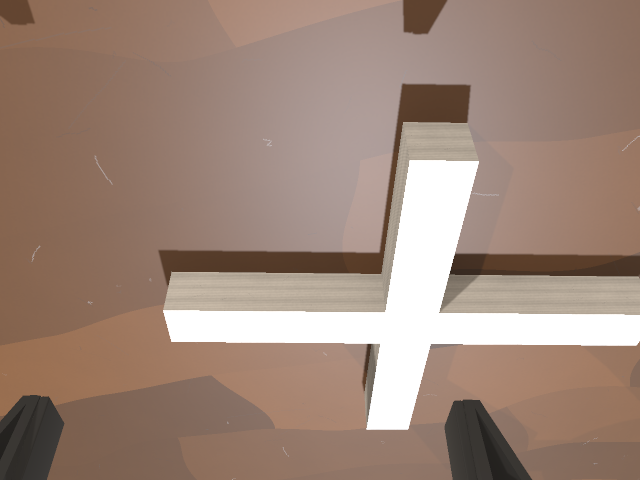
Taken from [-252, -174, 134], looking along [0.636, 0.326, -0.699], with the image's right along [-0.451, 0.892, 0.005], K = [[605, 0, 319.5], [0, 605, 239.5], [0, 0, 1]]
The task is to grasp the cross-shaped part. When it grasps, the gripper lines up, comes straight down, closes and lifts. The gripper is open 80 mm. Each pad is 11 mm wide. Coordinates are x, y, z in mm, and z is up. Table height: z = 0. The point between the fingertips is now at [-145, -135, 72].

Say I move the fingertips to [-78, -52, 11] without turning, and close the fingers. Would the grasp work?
Yes
